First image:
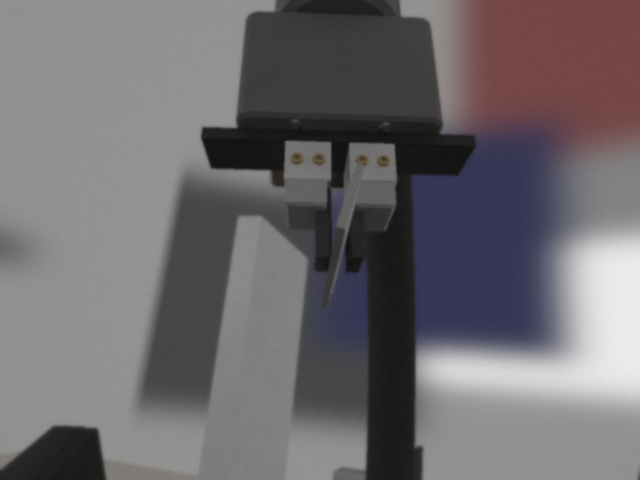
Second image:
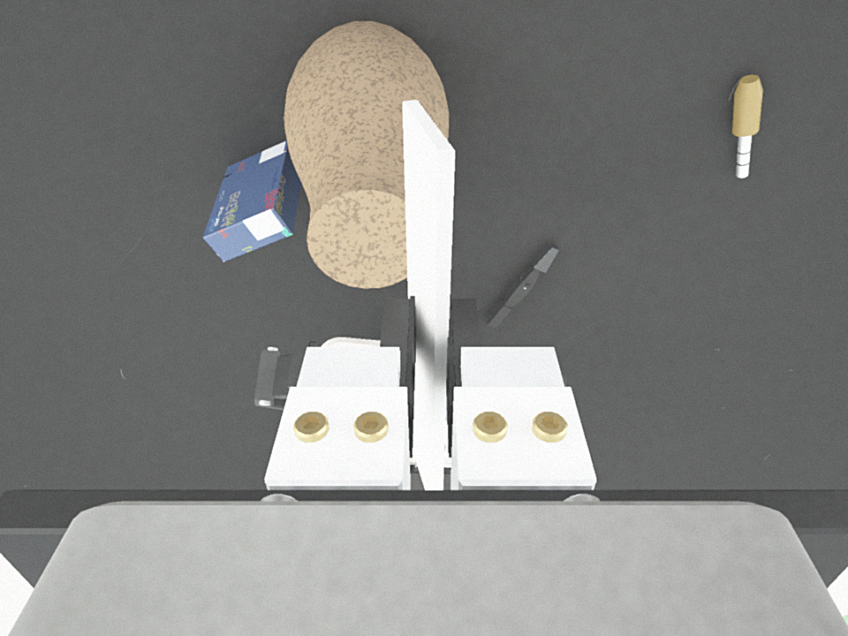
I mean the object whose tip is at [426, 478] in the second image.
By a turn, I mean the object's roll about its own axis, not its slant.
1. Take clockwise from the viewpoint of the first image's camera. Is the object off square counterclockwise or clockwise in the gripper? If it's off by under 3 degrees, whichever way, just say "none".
Clockwise

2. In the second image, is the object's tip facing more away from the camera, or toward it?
Away
